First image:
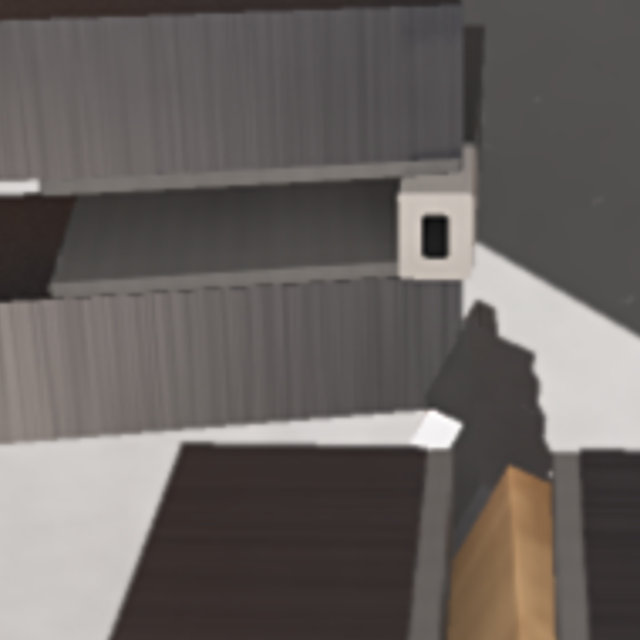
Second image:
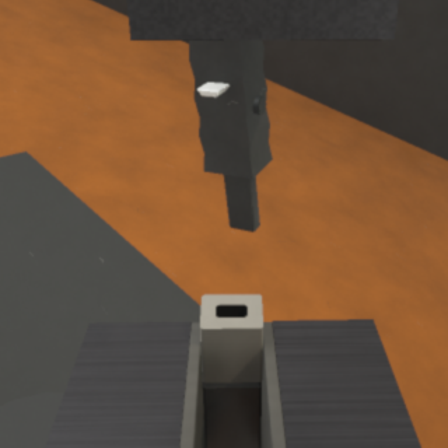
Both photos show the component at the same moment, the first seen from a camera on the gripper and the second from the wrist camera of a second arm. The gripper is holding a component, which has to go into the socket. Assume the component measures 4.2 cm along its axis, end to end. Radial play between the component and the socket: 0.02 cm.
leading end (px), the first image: (475, 322)
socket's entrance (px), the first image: (435, 236)
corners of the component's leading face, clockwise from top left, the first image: (475, 297), (497, 307), (475, 346), (453, 336)
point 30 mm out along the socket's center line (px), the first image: (406, 468)
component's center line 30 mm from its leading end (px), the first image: (496, 568)
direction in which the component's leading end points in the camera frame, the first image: [-0.08, -0.24, 0.97]
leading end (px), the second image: (244, 226)
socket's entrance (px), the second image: (231, 311)
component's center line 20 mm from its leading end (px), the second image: (228, 65)
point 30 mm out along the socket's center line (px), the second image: (229, 83)
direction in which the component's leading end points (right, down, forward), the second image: [0.09, 0.91, 0.41]
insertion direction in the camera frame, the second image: [0.00, 0.88, 0.48]
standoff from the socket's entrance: 10.1 mm
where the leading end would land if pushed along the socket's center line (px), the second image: (244, 291)
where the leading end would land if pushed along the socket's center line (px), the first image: (479, 256)

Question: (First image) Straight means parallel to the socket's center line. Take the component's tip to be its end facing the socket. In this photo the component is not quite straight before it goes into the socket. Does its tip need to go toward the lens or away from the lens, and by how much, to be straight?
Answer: Toward the lens, 5°

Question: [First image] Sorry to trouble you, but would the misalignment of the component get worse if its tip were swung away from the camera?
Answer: Yes

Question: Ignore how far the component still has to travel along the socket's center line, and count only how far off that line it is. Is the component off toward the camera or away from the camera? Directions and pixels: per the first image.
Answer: away from the camera

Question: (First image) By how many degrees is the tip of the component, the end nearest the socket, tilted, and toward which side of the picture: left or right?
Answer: 4° to the left

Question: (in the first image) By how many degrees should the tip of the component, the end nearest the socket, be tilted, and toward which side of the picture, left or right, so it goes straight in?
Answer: 4° to the right

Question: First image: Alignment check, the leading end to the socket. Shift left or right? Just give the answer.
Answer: left

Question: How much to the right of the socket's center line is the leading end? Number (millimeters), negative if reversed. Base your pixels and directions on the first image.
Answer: +3.6

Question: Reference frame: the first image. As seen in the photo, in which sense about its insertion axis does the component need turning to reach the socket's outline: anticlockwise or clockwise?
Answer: anticlockwise
